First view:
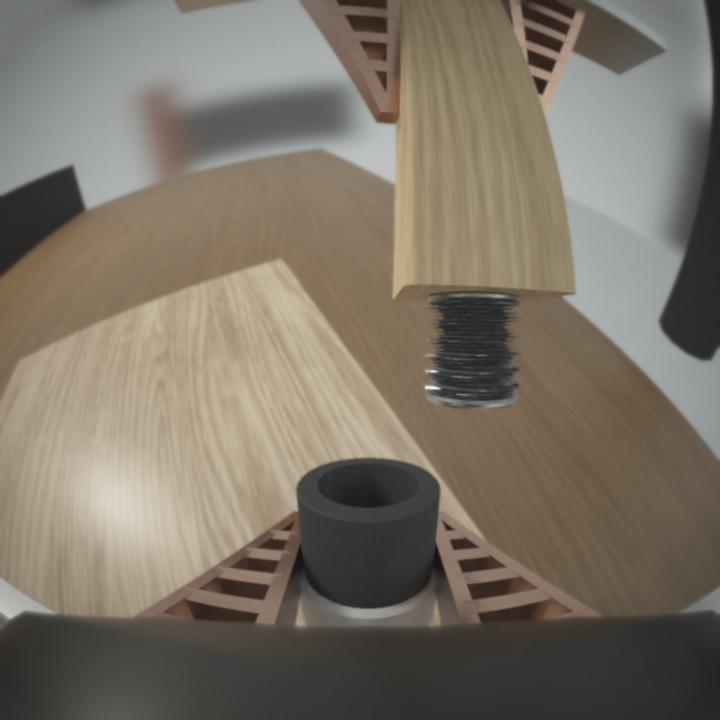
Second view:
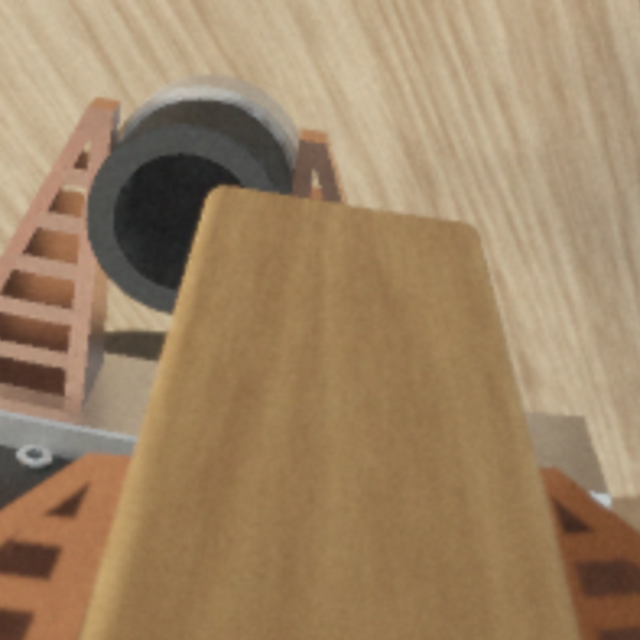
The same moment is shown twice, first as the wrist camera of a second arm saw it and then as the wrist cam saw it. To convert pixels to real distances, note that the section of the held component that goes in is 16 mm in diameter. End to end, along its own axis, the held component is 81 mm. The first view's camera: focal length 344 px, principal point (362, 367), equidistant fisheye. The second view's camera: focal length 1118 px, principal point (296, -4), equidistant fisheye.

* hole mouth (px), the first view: (368, 482)
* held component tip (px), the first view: (471, 399)
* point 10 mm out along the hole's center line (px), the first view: (368, 425)
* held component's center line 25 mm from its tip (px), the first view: (472, 246)
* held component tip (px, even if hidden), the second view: (326, 274)
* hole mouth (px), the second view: (183, 223)
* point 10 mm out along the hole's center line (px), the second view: (171, 248)
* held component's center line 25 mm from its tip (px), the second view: (323, 368)
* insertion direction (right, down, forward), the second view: [0.04, -0.08, 1.00]
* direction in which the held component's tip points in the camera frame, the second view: [0.04, -0.08, 1.00]
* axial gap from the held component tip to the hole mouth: 13.9 mm
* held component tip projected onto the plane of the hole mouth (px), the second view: (328, 236)
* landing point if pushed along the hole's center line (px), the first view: (466, 476)
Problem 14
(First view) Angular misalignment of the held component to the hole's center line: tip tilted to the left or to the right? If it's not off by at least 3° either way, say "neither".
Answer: neither
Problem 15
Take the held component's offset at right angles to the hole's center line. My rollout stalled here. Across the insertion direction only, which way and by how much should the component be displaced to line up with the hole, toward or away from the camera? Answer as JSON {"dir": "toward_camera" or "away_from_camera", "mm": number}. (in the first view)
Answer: {"dir": "toward_camera", "mm": 3.8}
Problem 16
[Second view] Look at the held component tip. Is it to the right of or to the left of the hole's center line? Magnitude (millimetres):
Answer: 16.8 mm right
